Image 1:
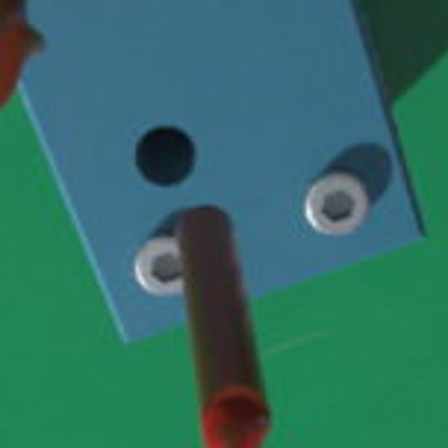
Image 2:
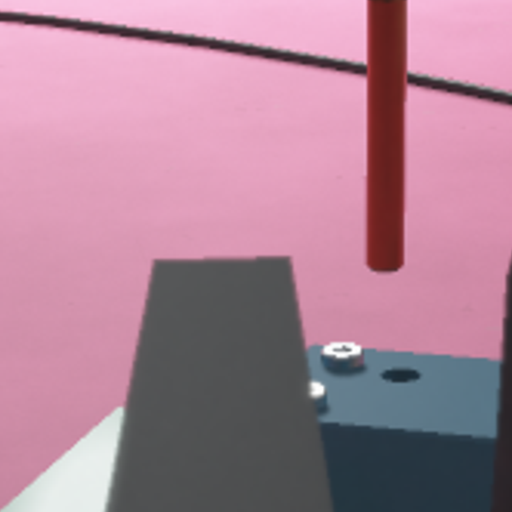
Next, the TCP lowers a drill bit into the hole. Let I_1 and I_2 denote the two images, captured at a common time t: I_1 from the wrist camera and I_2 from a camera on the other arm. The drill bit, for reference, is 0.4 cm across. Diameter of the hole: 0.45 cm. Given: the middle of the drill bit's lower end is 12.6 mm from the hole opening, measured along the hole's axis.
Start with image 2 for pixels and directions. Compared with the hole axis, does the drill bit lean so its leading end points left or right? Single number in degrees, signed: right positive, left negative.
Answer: -0.9
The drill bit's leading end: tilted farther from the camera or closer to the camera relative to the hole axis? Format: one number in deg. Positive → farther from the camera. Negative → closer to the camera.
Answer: 2.8
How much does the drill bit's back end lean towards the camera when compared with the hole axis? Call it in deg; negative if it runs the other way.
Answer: 2.8
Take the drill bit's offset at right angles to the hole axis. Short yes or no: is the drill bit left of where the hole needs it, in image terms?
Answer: Yes
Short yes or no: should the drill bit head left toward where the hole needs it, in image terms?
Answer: No
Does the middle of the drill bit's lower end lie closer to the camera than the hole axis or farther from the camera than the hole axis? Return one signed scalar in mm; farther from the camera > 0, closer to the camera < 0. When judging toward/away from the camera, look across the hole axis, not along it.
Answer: -1.9
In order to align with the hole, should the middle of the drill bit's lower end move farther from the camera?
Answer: yes
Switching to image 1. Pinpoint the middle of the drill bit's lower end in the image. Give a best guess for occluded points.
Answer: [205, 231]
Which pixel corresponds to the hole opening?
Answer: [165, 156]
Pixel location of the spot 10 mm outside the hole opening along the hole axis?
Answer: [168, 213]
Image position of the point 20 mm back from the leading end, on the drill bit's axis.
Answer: [225, 357]
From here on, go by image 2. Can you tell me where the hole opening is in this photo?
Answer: [400, 375]
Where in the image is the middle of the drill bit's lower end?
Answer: [384, 267]
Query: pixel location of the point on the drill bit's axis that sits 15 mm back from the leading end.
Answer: [386, 127]
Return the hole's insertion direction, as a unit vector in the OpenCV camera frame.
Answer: [0.03, 0.90, 0.44]
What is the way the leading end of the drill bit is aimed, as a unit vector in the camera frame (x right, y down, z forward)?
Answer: [0.02, 0.88, 0.48]
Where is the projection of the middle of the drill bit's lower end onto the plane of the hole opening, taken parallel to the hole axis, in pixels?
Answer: [385, 381]
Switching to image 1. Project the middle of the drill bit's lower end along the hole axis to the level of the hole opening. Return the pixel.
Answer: [199, 158]
